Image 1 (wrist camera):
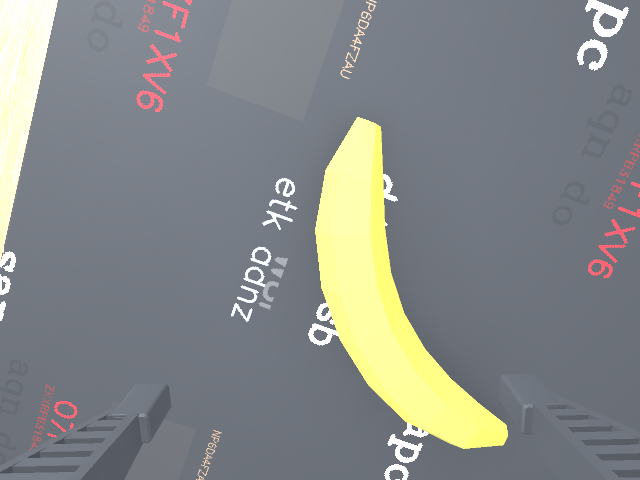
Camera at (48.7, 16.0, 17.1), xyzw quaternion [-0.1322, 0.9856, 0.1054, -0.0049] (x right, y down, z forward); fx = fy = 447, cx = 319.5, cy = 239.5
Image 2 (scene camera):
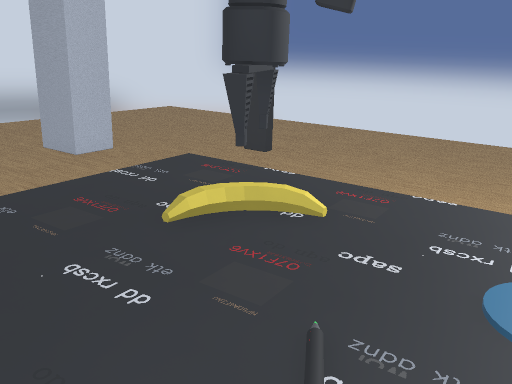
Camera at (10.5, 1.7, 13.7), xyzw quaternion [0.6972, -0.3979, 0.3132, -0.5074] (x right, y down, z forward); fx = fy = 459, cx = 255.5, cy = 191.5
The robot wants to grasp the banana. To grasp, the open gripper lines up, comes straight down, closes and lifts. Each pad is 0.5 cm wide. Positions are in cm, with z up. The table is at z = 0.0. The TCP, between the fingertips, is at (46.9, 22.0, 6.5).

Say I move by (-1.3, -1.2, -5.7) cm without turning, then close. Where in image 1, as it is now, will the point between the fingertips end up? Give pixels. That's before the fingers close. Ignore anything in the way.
(371, 291)

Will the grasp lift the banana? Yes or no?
Yes
